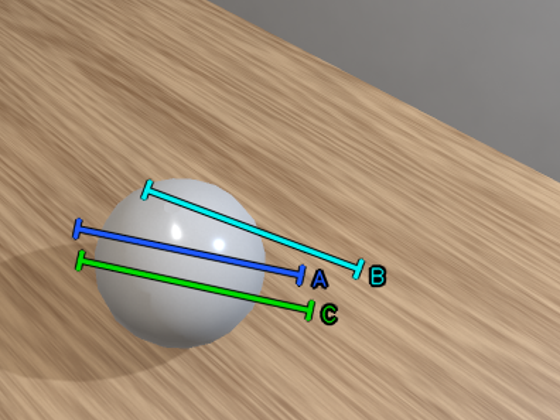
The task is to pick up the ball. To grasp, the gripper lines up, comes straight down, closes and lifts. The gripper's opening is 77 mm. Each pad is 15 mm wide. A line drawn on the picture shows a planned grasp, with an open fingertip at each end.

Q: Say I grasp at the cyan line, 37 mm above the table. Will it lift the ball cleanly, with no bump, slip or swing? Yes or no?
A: No
